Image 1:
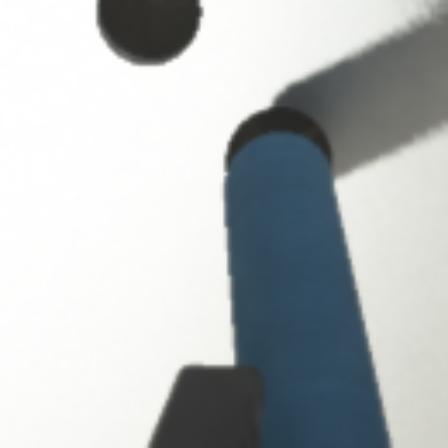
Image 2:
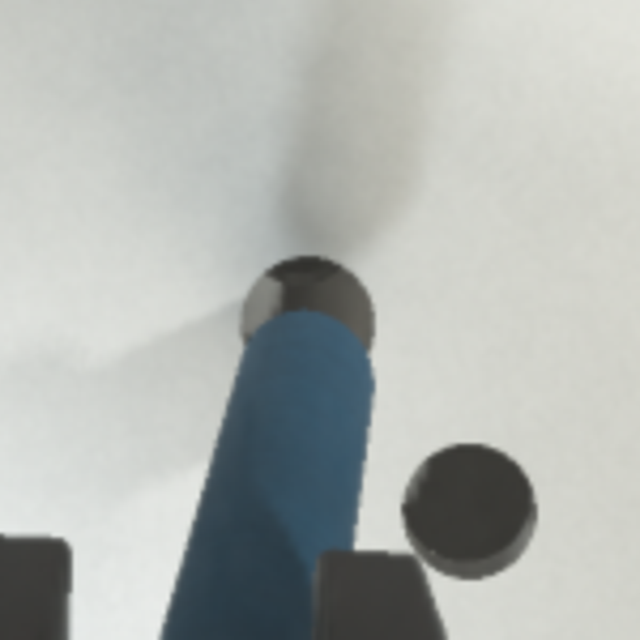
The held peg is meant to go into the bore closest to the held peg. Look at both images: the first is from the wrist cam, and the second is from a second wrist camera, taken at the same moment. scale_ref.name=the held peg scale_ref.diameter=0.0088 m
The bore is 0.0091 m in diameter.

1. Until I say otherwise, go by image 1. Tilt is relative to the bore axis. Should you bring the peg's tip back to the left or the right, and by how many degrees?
The right, 8°
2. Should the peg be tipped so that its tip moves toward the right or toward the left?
Its tip should move toward the right.
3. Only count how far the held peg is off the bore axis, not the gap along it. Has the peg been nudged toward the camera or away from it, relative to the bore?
Toward it
